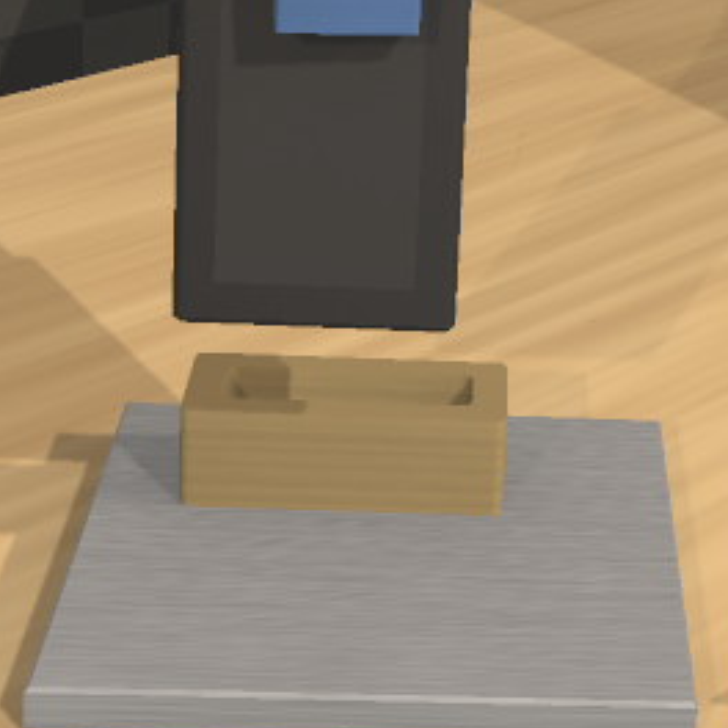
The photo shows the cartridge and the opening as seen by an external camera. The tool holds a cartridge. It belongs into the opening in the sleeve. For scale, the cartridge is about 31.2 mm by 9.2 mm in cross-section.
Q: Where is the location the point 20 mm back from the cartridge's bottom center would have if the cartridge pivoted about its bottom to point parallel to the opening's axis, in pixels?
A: [321, 147]
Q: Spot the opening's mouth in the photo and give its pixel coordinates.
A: [348, 386]
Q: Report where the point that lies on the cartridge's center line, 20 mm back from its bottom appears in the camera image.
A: [322, 143]
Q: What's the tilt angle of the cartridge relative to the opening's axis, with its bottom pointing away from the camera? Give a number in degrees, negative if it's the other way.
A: -4
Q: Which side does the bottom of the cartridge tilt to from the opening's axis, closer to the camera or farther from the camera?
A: Closer
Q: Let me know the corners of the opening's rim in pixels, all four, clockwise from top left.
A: [226, 366], [473, 375], [472, 406], [218, 397]
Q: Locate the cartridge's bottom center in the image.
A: [316, 315]
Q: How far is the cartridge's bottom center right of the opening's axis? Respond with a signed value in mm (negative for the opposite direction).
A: -4.1
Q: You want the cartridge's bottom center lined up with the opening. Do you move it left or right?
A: Right
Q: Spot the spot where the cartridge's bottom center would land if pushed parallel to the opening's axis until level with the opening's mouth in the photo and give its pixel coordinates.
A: [310, 507]
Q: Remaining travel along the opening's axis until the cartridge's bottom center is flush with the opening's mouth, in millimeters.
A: 23.7 mm
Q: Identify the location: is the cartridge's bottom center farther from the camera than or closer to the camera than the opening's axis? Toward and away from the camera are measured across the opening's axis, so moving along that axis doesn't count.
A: Closer
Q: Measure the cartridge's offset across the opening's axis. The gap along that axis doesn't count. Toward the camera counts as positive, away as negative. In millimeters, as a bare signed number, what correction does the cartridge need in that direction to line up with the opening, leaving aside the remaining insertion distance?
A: -34.6
